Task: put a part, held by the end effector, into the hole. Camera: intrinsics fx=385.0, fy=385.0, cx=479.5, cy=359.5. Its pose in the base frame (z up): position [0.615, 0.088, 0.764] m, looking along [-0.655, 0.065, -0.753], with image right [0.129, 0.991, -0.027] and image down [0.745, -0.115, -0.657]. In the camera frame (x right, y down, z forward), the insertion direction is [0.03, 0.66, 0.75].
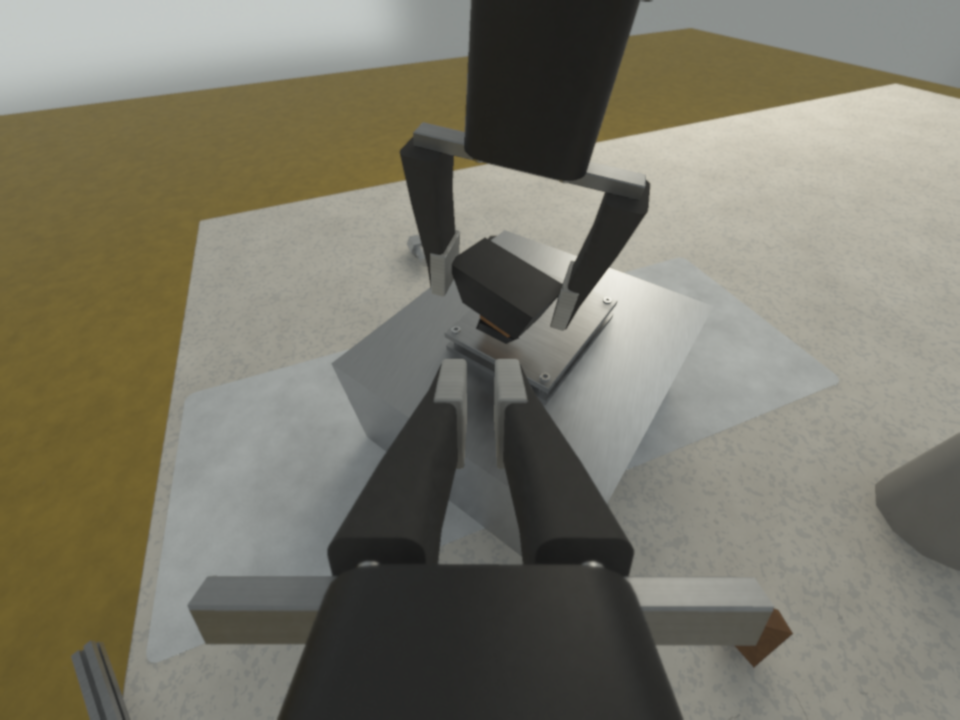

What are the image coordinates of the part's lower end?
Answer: [497, 323]
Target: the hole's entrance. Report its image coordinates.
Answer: [494, 332]
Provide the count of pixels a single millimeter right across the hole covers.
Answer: 1.6
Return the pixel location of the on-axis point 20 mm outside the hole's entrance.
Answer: [494, 308]
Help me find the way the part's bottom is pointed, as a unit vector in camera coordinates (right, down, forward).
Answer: [-0.08, 0.59, 0.81]
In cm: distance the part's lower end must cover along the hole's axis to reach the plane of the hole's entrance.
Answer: 0.85 cm
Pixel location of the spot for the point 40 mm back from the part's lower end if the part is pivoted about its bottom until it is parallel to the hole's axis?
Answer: [498, 270]
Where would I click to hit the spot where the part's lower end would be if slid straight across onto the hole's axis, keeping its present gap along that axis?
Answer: [494, 322]
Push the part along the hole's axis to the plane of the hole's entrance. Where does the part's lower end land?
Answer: [497, 333]
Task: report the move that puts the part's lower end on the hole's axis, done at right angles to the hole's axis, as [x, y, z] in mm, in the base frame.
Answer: [-1.7, -1.6, 0.0]
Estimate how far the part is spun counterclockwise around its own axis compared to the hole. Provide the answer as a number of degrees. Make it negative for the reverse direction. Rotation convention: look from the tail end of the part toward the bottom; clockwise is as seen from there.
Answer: -3.4
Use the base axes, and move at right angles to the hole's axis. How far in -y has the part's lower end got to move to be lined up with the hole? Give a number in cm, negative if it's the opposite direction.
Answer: 0.16
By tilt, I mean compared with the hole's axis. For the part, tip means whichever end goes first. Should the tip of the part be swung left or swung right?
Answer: It should be swung right.
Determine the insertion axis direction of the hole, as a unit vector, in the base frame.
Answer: [0.00, 0.00, -1.00]
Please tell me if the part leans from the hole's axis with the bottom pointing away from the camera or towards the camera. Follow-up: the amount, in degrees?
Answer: Away, 4.9°
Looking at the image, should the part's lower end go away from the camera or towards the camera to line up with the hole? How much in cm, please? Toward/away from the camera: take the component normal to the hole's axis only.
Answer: Away, 0.14 cm
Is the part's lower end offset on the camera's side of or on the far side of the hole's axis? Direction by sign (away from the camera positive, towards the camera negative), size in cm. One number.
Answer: -0.14
